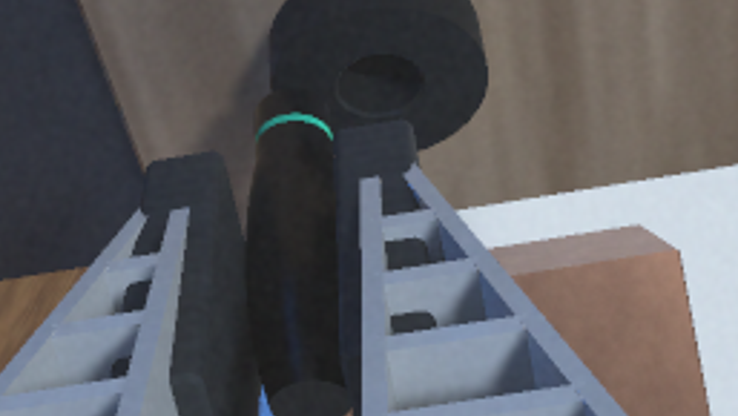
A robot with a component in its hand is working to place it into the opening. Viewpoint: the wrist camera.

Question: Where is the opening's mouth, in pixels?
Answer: (380, 86)
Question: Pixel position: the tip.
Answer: (291, 112)
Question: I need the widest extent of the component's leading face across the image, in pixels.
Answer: 75 px
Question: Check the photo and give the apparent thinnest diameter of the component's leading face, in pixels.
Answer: 51 px
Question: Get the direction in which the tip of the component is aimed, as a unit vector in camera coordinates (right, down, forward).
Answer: [-0.06, -0.67, 0.74]
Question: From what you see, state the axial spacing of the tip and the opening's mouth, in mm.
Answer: 2.2 mm
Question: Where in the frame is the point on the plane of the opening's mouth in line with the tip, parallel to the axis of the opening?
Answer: (290, 97)
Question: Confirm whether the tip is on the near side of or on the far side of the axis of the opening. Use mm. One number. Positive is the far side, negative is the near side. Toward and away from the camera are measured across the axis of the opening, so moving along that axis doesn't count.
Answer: +0.3
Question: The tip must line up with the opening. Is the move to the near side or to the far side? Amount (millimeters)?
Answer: near side, 0.3 mm
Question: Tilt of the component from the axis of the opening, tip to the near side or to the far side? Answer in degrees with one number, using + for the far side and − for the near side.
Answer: 0
